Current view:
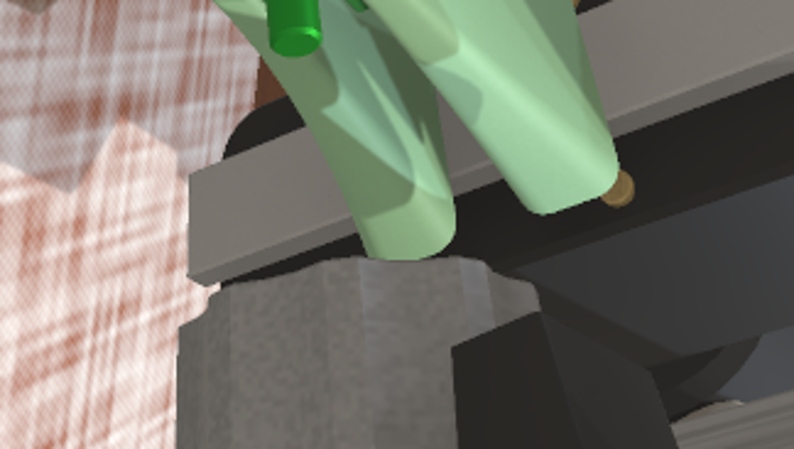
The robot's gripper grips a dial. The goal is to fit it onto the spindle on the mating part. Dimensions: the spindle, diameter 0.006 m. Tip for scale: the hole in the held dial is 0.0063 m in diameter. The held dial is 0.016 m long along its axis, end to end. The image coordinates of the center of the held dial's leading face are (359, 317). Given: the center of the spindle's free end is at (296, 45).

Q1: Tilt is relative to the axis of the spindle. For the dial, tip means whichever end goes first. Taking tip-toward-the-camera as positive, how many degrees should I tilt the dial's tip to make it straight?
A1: -1.9 degrees

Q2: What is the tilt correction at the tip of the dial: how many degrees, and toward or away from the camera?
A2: 1.9° away from the camera

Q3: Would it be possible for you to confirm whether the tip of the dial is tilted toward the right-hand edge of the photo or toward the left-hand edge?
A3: It is tilted toward the right-hand edge.

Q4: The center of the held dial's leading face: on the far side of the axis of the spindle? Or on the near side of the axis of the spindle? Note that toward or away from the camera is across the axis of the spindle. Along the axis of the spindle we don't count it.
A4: far side

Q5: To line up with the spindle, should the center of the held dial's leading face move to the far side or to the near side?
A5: near side

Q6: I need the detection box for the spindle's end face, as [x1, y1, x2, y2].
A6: [274, 33, 318, 57]

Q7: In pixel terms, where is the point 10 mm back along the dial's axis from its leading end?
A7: (369, 434)

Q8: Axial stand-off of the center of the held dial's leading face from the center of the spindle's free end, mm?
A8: 28.6 mm

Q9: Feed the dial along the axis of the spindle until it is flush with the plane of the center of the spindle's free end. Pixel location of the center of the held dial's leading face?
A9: (327, 57)

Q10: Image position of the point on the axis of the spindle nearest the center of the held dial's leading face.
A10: (323, 310)
